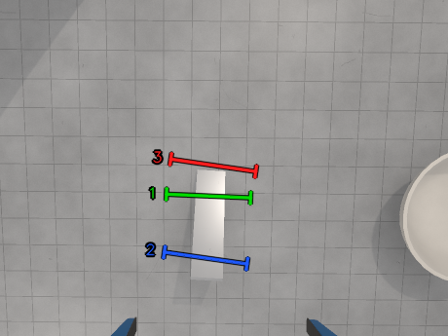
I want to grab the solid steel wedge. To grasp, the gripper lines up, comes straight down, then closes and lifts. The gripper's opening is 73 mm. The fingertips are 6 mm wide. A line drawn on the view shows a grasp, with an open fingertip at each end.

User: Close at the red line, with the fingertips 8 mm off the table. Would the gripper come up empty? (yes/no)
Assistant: yes
